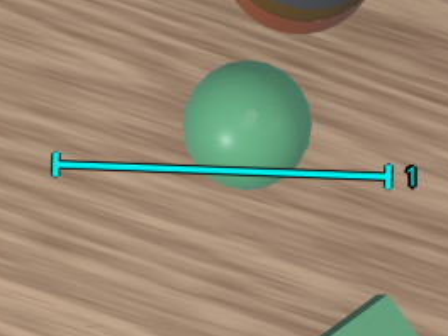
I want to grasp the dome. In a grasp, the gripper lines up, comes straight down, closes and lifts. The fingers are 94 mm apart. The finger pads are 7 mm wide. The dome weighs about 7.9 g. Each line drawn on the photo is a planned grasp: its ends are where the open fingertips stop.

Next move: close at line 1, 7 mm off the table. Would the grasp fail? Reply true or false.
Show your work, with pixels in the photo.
Open fingertips: (55, 164) and (388, 176)
Way in: clear.
The fingers overlap it by 8 mm from their tips.
They meet a corner or a slope.
That's too steep for friction to hold.
Answer: true
